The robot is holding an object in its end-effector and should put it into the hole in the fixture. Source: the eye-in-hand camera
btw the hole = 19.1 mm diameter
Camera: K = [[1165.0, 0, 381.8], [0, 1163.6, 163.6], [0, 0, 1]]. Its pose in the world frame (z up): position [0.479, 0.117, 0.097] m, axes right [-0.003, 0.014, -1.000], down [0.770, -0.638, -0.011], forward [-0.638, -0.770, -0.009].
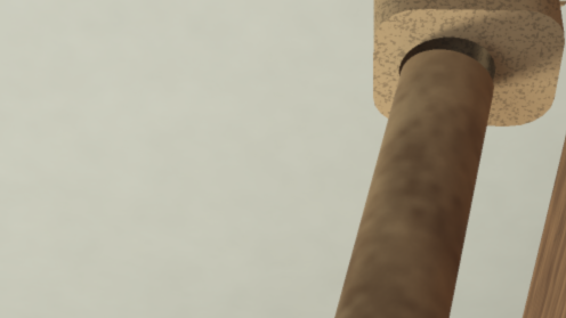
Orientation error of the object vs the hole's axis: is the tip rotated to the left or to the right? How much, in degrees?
Right, 11 deg

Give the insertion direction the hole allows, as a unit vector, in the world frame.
[-1.00, 0.00, 0.00]

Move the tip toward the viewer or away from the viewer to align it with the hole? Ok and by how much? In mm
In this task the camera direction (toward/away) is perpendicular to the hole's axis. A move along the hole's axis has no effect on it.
Away, 2.0 mm

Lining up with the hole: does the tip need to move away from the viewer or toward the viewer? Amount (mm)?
Away, 2.0 mm

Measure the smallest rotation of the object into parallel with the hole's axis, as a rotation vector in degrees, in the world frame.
[0, 11, 0]

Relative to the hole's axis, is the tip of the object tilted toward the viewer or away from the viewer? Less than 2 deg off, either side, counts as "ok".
ok

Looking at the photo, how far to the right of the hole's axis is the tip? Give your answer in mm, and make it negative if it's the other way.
0.2

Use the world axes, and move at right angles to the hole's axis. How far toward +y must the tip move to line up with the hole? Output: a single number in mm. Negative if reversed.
-2.0

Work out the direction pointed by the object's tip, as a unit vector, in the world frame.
[-0.98, 0.00, -0.20]
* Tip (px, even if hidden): (448,76)
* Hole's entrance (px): (447,71)
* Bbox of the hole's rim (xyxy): [399, 37, 495, 104]
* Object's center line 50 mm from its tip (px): (399,286)
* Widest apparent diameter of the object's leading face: 74 px
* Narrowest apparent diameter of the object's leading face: 51 px
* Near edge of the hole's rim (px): (445,37)
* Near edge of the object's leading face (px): (447,50)
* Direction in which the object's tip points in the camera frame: [0.20, -0.75, 0.63]
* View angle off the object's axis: 46 deg
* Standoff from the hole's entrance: 3.3 mm
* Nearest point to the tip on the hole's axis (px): (447,83)
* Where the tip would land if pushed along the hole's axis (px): (447,64)
